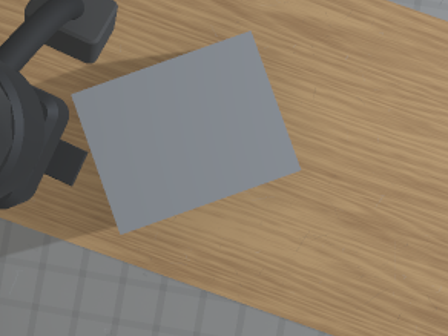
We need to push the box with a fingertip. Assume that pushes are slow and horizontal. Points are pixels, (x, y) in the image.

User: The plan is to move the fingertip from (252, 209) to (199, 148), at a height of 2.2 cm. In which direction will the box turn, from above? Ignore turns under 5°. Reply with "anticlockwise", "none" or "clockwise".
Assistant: none
